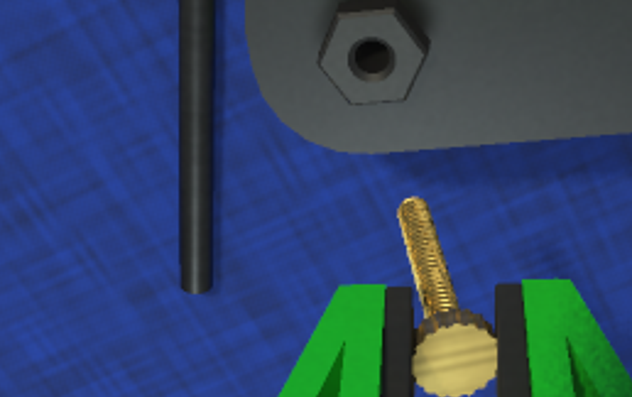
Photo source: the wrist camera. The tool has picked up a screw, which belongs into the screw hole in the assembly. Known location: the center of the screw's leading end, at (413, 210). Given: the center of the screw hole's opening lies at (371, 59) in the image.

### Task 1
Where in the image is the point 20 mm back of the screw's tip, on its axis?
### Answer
(447, 332)
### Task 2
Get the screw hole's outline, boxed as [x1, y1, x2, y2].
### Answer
[354, 43, 389, 76]
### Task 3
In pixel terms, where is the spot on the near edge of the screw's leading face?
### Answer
(415, 196)
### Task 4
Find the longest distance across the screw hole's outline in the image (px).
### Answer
36 px
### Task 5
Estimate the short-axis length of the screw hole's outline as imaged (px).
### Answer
33 px
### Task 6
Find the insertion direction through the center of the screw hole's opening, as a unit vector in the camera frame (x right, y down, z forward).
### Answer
[0.13, -0.63, 0.77]
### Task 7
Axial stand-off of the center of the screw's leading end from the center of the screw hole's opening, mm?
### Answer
17.0 mm
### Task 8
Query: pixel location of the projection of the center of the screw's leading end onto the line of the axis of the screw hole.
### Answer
(355, 141)
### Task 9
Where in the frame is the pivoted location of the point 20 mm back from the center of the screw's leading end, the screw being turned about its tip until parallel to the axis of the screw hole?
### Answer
(397, 335)
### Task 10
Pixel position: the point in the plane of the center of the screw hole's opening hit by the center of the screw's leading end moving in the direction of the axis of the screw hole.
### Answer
(424, 124)
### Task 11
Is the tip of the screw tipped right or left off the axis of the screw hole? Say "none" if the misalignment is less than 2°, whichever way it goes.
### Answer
Left
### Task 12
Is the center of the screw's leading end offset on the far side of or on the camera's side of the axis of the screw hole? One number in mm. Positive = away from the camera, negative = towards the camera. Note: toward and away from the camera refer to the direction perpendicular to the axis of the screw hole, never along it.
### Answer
+6.0
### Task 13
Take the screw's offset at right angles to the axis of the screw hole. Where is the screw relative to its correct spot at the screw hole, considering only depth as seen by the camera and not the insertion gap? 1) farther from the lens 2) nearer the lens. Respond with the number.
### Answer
1
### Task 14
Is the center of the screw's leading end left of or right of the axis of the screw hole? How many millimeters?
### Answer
Right, 6.2 mm
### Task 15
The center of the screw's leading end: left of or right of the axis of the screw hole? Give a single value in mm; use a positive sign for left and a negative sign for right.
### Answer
-6.2
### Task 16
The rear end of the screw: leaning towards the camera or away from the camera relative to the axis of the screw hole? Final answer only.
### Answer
Towards
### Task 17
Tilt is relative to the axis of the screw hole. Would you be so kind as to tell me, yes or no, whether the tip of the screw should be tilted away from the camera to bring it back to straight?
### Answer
No
